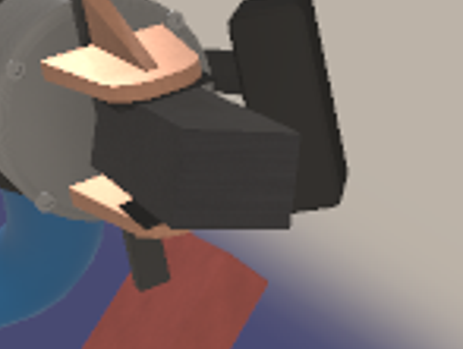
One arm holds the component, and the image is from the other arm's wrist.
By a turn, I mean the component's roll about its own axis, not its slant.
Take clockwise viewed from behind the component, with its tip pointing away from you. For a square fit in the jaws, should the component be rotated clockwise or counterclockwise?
Clockwise

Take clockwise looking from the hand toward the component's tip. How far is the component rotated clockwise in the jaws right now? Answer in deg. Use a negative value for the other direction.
-20.4
